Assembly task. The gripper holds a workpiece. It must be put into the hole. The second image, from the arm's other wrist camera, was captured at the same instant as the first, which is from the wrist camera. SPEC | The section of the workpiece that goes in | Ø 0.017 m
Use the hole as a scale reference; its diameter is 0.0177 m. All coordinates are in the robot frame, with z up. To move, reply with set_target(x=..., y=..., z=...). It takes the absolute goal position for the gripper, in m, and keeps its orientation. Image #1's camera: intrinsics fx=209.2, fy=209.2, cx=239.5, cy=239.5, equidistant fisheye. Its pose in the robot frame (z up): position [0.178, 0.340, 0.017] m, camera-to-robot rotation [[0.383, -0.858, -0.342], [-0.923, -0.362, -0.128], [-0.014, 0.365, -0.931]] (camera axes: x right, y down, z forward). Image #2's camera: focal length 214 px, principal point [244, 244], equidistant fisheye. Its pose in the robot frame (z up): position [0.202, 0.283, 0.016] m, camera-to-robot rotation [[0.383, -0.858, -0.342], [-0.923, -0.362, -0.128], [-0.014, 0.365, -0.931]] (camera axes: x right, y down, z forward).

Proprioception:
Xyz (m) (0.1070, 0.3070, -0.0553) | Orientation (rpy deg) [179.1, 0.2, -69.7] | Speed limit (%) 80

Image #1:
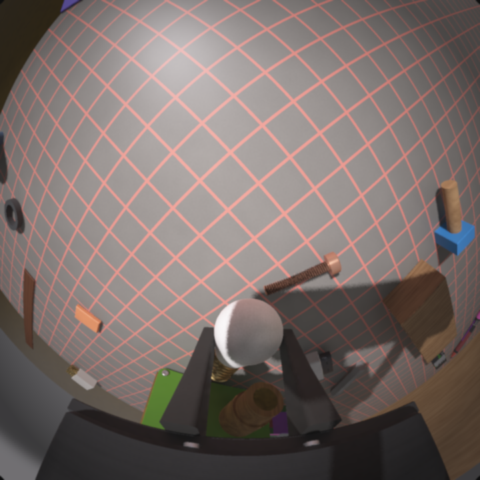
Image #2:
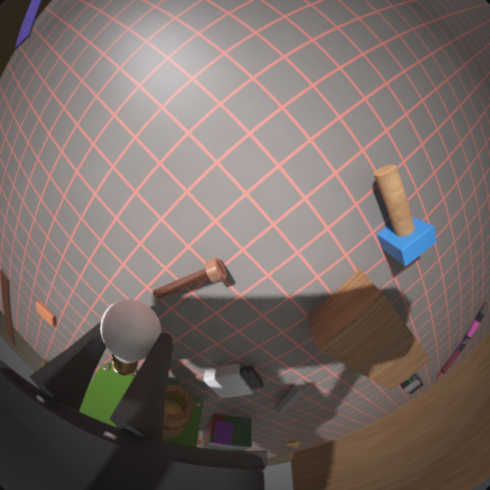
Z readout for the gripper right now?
-0.0553 m
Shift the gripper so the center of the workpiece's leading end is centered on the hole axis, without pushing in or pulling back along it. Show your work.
Now at (0.1070, 0.3070, -0.0553)
Move by (0.0000, -0.0369, 0.0067)
x: 0.1070 + 0.0000 = 0.1070
y: 0.3070 - 0.0369 = 0.2701
z: -0.0553 + 0.0067 = -0.0486
Answer: set_target(x=0.1070, y=0.2701, z=-0.0486)
